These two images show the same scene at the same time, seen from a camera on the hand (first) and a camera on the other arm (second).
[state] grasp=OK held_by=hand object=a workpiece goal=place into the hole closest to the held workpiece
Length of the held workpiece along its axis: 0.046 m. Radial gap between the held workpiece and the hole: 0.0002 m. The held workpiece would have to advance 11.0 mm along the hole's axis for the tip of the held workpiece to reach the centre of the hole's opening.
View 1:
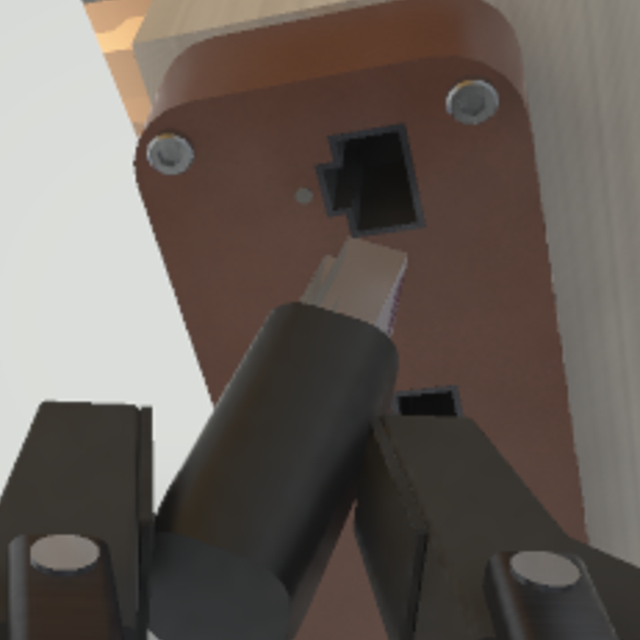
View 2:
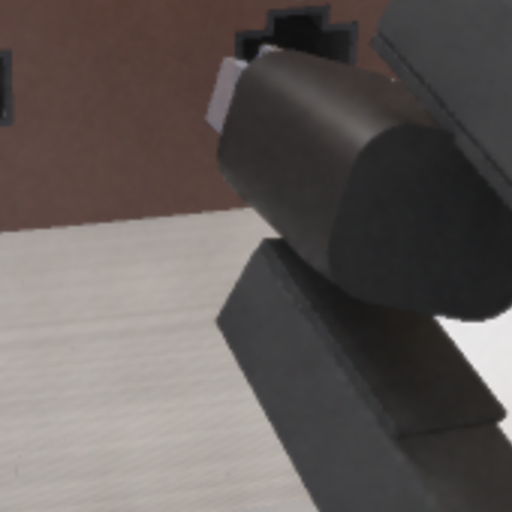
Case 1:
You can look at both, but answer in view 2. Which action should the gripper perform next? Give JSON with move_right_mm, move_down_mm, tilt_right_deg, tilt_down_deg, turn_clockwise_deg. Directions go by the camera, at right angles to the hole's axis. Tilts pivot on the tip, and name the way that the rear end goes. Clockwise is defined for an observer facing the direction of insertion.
{"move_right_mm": 6.3, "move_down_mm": 1.4, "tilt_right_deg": 0, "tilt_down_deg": 14, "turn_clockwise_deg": -20}

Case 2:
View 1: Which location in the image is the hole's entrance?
[377, 182]

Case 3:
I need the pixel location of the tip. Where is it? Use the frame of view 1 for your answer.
[371, 284]

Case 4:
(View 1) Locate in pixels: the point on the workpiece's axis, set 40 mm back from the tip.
[237, 555]

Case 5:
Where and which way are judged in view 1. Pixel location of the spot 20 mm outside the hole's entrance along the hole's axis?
[369, 283]

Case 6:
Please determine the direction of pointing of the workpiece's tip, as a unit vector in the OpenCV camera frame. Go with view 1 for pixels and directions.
[0.39, -0.61, 0.69]

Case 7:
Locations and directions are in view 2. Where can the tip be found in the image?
[268, 101]

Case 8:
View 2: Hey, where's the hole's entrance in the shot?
[296, 63]

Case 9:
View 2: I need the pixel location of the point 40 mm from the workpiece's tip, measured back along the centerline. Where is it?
[414, 205]

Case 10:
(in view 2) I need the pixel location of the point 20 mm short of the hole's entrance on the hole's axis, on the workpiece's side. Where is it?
[356, 149]

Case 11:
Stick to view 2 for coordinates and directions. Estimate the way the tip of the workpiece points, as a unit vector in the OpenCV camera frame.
[-0.20, -0.09, 0.97]

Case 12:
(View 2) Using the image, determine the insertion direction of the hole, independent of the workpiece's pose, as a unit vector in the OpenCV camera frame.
[-0.21, -0.34, 0.92]

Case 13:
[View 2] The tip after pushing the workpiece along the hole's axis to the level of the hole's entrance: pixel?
[239, 56]

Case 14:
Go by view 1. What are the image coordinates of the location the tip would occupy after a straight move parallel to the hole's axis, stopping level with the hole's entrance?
[375, 230]

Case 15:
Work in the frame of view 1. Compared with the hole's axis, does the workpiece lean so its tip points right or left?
Right

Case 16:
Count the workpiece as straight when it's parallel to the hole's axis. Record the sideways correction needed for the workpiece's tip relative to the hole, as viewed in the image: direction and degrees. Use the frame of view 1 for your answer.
Left, 14°
